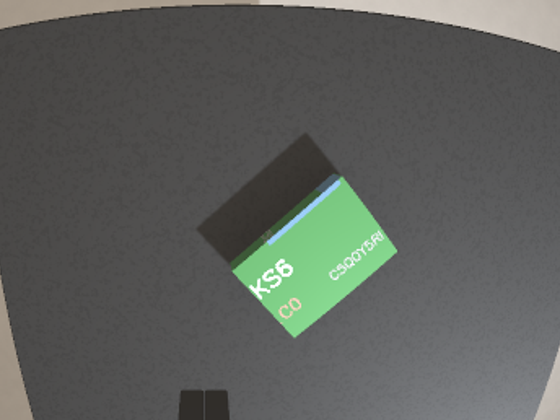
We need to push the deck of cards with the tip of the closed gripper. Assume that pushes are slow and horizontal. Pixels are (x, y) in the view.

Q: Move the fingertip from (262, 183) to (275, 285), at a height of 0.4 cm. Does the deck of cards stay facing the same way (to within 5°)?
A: No.
